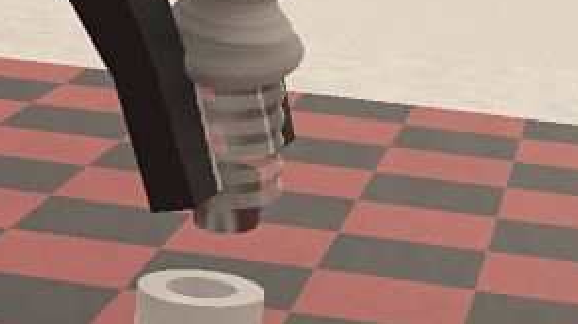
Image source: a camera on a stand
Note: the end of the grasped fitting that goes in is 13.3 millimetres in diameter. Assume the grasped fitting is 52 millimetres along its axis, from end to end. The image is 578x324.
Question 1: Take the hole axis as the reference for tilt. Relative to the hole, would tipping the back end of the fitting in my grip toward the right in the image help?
Yes
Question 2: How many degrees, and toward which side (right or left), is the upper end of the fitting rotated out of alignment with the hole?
4° to the left
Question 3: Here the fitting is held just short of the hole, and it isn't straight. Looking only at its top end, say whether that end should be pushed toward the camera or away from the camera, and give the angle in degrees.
Away from the camera, 8°
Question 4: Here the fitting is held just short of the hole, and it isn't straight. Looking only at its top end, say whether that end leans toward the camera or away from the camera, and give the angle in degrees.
Toward the camera, 8°
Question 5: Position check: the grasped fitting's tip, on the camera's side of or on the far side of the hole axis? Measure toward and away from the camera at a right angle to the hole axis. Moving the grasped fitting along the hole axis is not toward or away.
Far side
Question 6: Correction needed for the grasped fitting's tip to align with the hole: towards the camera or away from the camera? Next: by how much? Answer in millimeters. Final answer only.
Towards, 14 mm
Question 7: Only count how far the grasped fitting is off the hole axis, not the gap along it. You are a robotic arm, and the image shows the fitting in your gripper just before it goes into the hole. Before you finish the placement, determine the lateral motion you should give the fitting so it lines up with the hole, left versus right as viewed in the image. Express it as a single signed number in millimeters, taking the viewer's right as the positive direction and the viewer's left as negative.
-4 mm
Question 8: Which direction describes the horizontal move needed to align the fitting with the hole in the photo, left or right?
Left
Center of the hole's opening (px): [201, 287]
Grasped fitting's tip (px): [226, 222]
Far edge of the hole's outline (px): [202, 277]
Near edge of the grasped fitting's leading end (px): [225, 234]
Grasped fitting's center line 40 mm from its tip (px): [230, 28]
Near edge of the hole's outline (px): [200, 297]
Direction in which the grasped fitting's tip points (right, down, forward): [-0.02, 0.94, 0.35]
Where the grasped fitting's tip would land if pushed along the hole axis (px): [222, 270]
